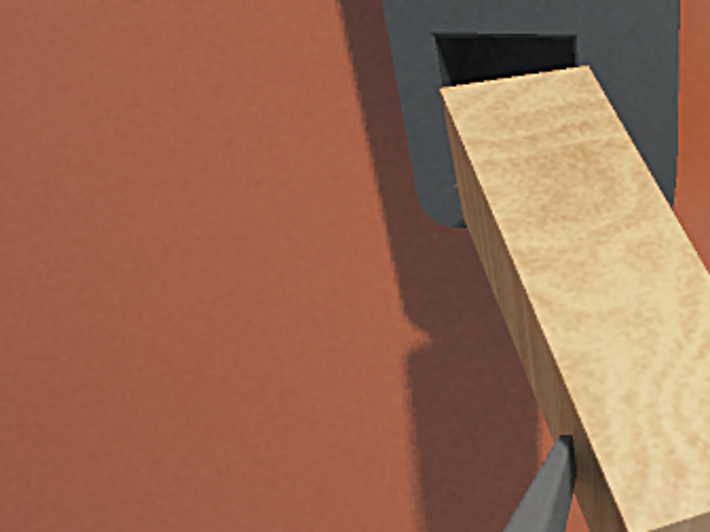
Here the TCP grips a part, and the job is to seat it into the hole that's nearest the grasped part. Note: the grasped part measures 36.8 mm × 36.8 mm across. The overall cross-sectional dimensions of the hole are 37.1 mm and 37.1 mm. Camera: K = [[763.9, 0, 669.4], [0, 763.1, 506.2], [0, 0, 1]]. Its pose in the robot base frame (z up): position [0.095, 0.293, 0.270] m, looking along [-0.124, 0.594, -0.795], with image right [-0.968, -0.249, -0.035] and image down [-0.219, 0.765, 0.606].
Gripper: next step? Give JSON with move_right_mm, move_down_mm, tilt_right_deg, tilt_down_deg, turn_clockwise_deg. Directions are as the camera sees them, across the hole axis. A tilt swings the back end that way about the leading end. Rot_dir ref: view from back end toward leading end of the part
{"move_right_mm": -6.2, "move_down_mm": -3.7, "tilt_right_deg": -24, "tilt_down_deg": -23, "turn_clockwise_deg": 0}

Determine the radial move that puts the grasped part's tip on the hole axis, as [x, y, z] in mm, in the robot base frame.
[7.0, -2.0, 0.0]

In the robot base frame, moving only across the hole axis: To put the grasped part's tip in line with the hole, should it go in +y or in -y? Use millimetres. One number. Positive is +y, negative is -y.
-2

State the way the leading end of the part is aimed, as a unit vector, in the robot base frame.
[0.49, -0.28, -0.82]

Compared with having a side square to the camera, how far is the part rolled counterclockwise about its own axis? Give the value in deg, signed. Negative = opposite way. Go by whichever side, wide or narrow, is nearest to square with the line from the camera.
-18.3

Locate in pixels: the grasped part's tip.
(522, 145)

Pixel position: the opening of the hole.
(511, 115)

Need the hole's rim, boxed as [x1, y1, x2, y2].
[433, 36, 581, 186]

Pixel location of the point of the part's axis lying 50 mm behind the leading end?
(585, 277)

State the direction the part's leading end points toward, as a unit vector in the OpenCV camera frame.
[-0.38, -0.82, 0.43]

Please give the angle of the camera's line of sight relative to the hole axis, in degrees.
16.1 degrees

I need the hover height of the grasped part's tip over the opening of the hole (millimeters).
19 mm

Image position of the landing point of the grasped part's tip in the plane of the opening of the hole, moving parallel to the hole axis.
(534, 129)

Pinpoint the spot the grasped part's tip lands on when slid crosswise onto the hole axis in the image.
(496, 129)
